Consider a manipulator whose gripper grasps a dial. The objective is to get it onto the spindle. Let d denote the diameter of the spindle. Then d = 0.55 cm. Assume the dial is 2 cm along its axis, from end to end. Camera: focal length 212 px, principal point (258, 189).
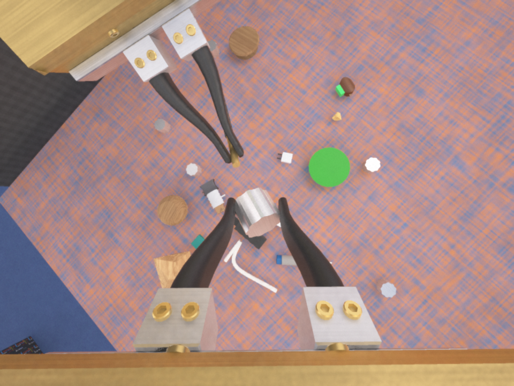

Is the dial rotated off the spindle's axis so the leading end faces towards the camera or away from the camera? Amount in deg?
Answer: Towards, 2°

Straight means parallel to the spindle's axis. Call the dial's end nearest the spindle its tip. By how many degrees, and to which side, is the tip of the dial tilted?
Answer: 13° to the left

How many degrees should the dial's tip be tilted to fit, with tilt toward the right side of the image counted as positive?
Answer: 13°

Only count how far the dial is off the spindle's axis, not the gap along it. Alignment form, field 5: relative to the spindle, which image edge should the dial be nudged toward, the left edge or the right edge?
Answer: Left edge

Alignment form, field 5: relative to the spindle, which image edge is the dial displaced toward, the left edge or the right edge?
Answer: Right edge

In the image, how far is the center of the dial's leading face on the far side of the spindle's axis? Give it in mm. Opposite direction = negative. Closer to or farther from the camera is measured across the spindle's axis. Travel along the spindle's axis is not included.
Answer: 0.4

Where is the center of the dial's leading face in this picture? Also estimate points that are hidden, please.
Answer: (250, 200)

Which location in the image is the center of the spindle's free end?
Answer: (236, 165)

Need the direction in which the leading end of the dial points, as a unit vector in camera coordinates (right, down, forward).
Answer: [-0.44, -0.73, 0.52]

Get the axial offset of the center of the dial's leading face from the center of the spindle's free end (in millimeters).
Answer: 32.1 mm

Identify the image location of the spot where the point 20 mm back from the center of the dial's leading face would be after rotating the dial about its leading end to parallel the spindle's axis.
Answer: (257, 227)

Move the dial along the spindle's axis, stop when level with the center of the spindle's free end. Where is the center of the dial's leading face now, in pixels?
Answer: (241, 164)

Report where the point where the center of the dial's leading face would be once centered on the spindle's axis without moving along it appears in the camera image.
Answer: (244, 201)

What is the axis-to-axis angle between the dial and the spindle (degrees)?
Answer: 13°
